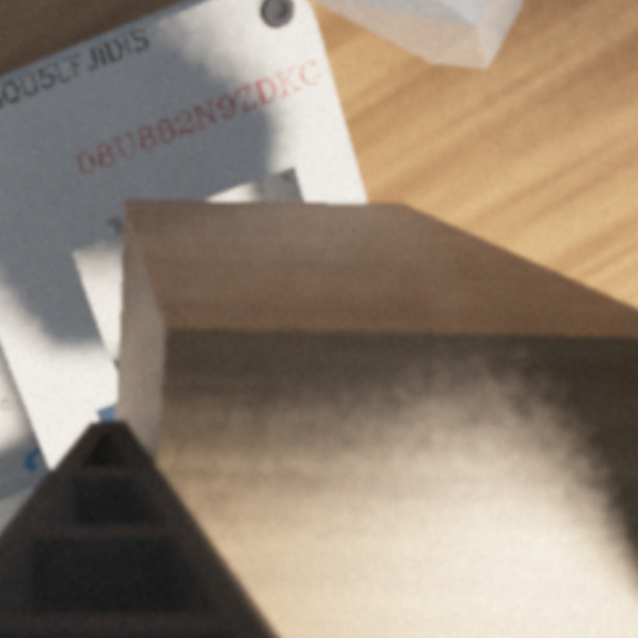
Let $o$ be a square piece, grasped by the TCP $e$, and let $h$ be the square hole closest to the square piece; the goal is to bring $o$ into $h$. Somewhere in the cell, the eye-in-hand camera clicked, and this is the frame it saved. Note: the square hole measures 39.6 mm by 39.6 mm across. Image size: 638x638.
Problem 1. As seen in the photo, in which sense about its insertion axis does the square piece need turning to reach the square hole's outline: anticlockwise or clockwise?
anticlockwise

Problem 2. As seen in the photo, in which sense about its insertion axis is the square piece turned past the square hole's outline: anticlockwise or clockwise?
clockwise

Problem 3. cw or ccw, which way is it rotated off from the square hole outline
cw

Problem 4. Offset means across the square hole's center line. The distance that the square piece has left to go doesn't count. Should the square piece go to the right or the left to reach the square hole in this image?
The right

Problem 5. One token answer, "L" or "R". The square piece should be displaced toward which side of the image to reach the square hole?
R

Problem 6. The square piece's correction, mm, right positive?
1.4 mm

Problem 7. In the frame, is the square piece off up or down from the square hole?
up

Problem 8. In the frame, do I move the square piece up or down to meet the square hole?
down

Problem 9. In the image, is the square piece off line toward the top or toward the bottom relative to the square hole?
Toward the top

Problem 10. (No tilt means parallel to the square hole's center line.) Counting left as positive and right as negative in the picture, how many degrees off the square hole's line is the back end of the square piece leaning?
6°

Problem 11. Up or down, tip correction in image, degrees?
Down 2°

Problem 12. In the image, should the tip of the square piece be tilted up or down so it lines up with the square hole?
down
